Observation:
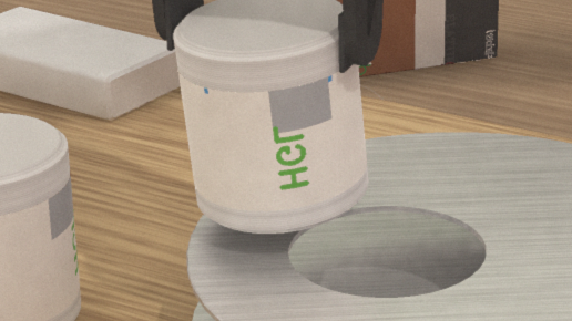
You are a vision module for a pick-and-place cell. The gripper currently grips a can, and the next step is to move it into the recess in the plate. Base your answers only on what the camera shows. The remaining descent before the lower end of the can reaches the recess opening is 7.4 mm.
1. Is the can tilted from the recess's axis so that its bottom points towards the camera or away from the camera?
away

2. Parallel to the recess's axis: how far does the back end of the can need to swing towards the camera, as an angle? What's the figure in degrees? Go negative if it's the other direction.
-2.0

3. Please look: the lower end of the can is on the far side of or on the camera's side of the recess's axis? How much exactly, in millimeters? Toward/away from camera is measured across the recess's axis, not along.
far side, 19 mm

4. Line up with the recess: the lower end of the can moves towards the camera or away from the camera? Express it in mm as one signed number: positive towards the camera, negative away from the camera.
19

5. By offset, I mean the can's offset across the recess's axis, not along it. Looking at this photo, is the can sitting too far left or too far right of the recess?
It's sitting too far left.

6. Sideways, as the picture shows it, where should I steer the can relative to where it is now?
Further right

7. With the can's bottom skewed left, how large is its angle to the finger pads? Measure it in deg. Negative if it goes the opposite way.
-3.1

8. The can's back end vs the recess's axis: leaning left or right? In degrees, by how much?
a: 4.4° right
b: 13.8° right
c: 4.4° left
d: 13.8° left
c

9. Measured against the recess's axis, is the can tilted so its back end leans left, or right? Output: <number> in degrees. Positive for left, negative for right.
4.4

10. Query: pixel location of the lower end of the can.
[283, 195]

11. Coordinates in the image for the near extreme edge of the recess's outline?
[391, 297]

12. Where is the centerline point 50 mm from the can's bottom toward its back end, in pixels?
[264, 27]

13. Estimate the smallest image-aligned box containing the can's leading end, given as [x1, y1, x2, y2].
[205, 160, 361, 233]

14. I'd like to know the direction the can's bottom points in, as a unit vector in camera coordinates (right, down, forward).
[0.04, 0.91, 0.42]

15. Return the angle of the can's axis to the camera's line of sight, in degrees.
62.8°

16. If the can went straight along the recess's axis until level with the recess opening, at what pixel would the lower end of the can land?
[284, 219]
